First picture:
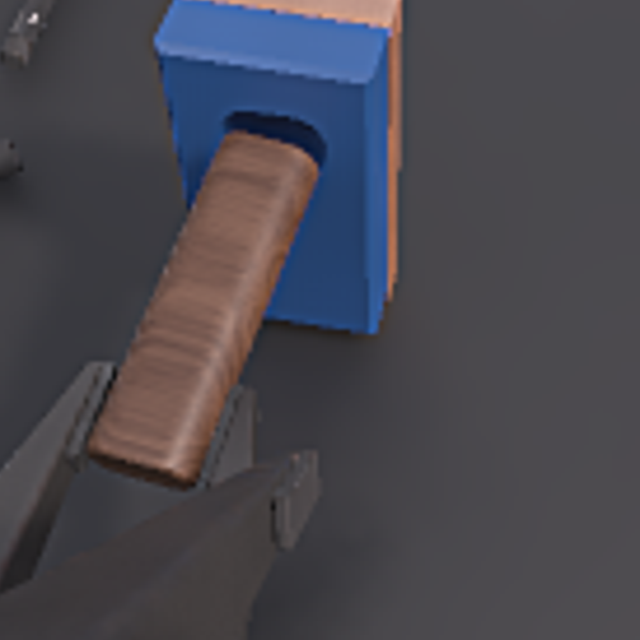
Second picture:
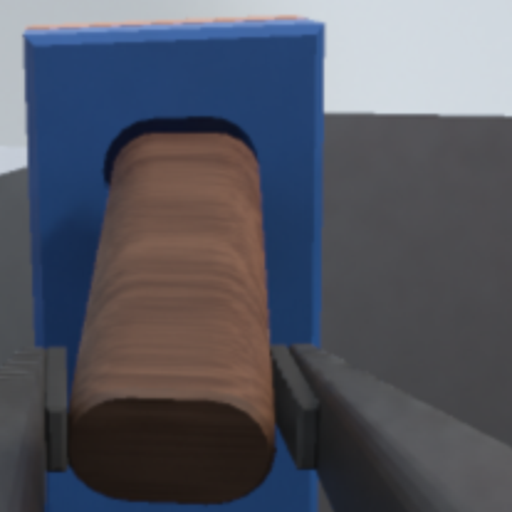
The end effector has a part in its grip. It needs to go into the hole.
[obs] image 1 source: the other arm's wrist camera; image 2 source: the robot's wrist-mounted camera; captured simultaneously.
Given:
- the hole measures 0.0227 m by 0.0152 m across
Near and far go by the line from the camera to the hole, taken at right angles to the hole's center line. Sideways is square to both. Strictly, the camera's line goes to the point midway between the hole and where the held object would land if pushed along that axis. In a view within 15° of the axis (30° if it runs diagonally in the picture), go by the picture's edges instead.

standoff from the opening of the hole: 3.4 mm
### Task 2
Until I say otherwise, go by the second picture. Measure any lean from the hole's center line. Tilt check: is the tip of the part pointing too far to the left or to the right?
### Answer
right
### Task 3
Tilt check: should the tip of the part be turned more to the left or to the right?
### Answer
left
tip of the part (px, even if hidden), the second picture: (185, 175)
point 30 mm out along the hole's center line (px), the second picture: (201, 204)
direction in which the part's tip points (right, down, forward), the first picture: [0.27, -0.89, 0.36]
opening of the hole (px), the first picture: (273, 143)
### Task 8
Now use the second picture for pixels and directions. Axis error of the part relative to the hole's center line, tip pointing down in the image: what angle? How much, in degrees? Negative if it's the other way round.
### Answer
-13
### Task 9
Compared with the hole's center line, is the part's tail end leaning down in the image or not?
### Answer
yes
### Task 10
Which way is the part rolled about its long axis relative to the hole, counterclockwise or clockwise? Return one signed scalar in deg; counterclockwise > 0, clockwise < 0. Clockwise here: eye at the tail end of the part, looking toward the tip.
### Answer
-1
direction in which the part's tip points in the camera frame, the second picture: [0.14, -0.46, 0.88]
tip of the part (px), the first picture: (271, 155)
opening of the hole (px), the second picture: (180, 169)
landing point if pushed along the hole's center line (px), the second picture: (183, 172)
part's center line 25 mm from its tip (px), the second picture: (180, 249)
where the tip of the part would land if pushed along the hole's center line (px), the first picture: (275, 144)
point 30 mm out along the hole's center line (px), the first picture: (233, 246)
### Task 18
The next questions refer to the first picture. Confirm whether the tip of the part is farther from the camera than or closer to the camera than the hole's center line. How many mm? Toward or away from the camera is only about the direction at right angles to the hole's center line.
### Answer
0.3 mm farther
